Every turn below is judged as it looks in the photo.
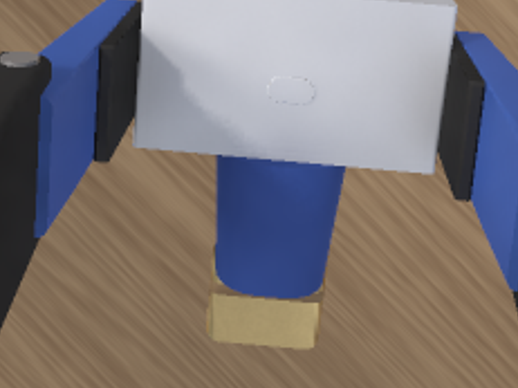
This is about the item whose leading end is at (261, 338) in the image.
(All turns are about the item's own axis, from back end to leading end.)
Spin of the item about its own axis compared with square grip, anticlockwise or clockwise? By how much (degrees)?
3 degrees anticlockwise
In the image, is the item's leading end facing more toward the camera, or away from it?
away
